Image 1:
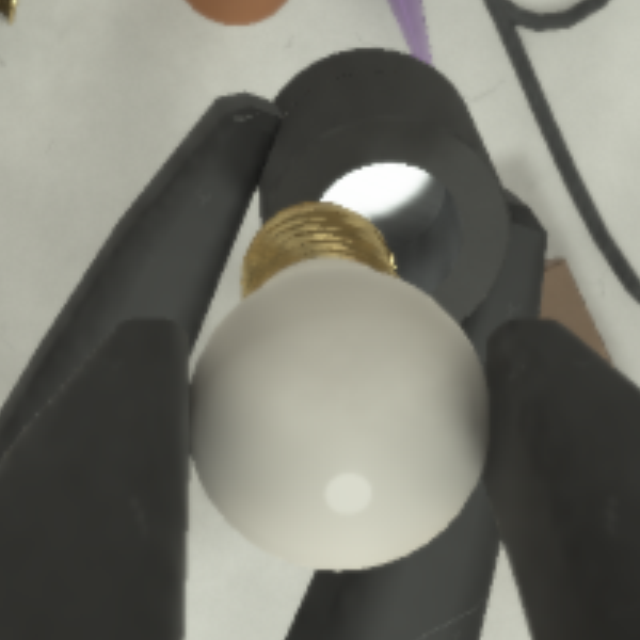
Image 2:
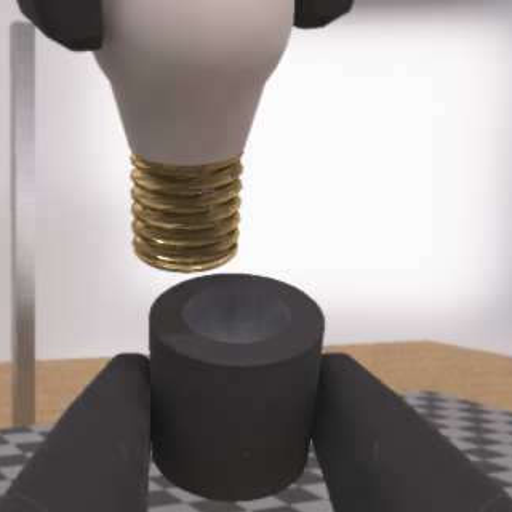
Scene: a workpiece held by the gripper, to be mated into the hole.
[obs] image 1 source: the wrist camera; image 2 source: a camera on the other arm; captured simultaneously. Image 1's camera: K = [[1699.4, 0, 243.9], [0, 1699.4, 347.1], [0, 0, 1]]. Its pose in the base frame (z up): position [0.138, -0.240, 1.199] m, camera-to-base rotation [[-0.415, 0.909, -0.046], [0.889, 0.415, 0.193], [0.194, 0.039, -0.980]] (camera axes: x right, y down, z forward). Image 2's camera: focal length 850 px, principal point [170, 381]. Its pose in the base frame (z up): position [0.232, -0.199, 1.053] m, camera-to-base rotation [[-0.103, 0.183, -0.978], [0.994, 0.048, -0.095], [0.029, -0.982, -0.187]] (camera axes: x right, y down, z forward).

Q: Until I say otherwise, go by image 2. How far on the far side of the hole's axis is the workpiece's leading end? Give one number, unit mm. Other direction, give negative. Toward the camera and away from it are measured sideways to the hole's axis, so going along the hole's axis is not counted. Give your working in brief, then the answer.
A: Image 2: leading end at [185, 249], hole at [236, 313]
Image 1: leading end at [317, 270], hole at [386, 236]
Let g be the gap along the axis, d the offset away from image 2's camera, and s the offset to the right in image 2
s ≈ -7.0 mm
In image 2 it looks 7.9 mm out along the axis: 0.86 g + 0.52 d + 0.02 s = 7.9
In image 1 it looks 1.4 mm out along the axis: 0.38 g - 0.72 d + 0.59 s = 1.4
Solving: g = 10.6 mm, d = -2.1 mm
Final answer: -2.1
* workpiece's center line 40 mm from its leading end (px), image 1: [348, 493]
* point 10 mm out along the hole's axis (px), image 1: [396, 277]
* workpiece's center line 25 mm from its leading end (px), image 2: [188, 46]
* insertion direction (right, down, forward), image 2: [0.00, 0.81, 0.59]
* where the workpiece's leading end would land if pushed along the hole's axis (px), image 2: [184, 320]
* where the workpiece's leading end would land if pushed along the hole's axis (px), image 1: [311, 227]
